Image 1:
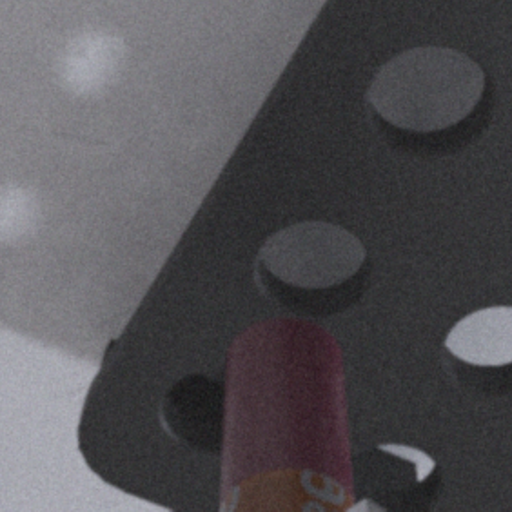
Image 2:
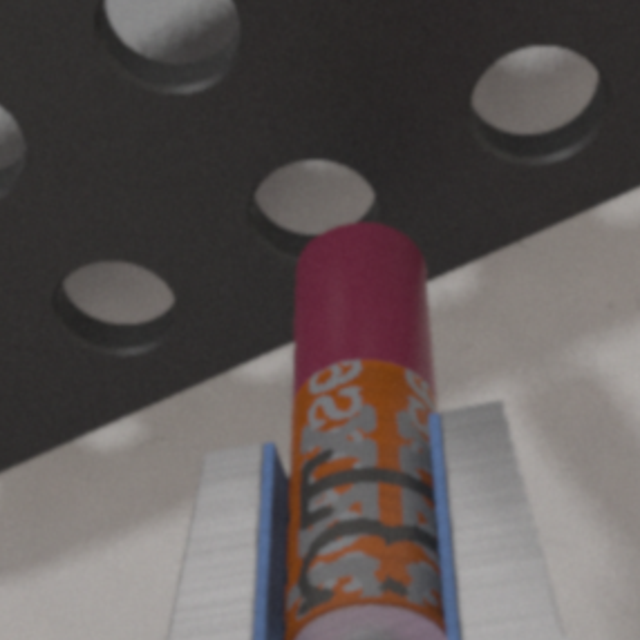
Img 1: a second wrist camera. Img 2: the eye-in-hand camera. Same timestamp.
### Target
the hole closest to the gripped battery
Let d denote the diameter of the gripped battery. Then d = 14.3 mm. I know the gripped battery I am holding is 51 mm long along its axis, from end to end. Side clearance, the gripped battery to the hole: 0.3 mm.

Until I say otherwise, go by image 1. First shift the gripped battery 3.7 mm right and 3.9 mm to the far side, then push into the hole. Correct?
No. That move goes the wrong way. Move the gripped battery 3.7 mm right and 3.9 mm to the near side. Then slide it straight in.
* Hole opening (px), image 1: [313, 270]
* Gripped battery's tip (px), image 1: [284, 358]
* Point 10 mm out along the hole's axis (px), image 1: [314, 322]
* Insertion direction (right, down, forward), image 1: [0.01, -0.44, 0.90]
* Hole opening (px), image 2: [314, 214]
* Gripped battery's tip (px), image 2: [361, 272]
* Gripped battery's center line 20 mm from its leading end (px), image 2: [364, 397]
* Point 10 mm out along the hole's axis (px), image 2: [314, 269]
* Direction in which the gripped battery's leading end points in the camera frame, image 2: [0.00, -0.60, 0.80]
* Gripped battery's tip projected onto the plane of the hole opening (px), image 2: [358, 204]
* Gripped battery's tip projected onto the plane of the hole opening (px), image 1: [285, 293]
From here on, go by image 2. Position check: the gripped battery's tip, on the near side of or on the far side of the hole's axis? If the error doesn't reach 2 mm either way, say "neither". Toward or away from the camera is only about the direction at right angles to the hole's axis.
neither
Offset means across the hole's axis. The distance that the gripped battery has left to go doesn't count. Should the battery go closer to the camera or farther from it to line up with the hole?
Farther
